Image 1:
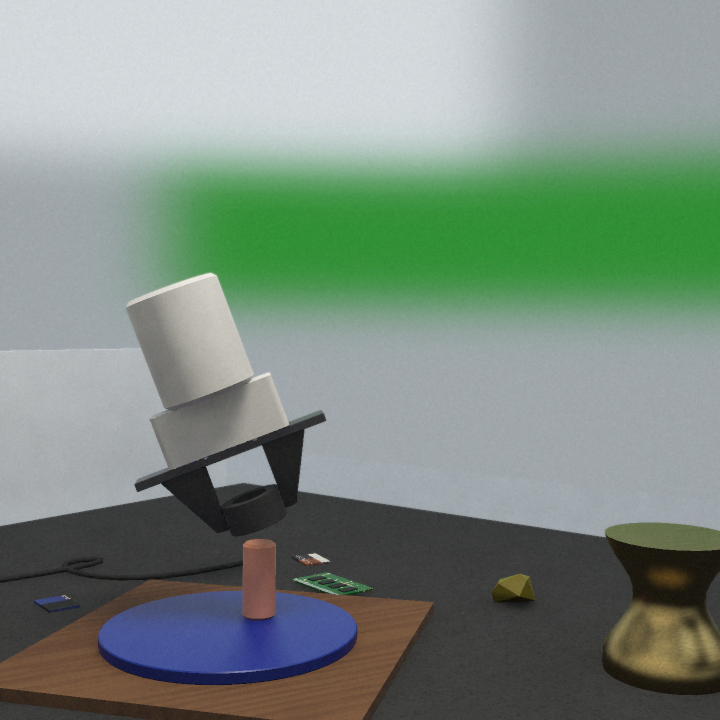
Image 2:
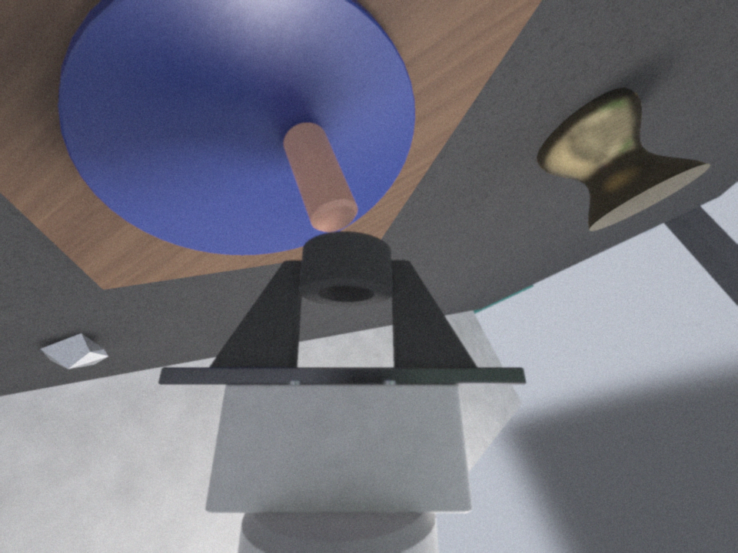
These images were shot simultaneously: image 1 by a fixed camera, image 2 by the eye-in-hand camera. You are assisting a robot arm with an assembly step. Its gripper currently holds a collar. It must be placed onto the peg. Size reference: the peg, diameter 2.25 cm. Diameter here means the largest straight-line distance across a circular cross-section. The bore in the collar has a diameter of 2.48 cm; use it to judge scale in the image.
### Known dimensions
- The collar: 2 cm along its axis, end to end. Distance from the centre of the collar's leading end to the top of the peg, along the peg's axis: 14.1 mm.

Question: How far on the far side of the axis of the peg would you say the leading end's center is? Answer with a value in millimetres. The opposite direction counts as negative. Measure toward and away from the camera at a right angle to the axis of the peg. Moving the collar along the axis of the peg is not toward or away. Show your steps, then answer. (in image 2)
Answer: Image 2: leading end at (347, 253), peg at (336, 219)
Image 1: leading end at (259, 523), peg at (259, 542)
Let g be the gap along the axis, d the offset away from image 2's camera, and s the offset to the right in image 2
s ≈ -0.9 mm
In image 2 it looks 15.8 mm out along the axis: 0.84 g + 0.54 d = 15.8
In image 1 it looks 12.2 mm out along the axis: 0.97 g - 0.22 d + 0.03 s = 12.2
Solving: g = 14.2 mm, d = 7.1 mm
=> 7.1
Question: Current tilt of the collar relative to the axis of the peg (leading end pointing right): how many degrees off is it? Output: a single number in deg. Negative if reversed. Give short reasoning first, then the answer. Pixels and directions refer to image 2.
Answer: Leading end at (347, 253)
20 mm back along its center line: (346, 294)
If it were straight, that would be at (362, 291)
The difference has a component of 16.1 px left
At about 2.29 px/mm, that's 16.1 / 2.29 = 7.0 mm
Its back end leans asin(7.0 / 20) = 20° that way, so its leading end points right
=> 20
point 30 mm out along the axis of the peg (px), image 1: (259, 498)
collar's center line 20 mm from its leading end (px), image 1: (249, 496)
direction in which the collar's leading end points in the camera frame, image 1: [0.34, 0.94, 0.09]
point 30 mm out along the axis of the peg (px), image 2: (358, 277)
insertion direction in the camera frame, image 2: [-0.35, -0.87, 0.34]
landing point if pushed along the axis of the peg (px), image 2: (337, 228)
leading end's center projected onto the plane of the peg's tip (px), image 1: (259, 544)
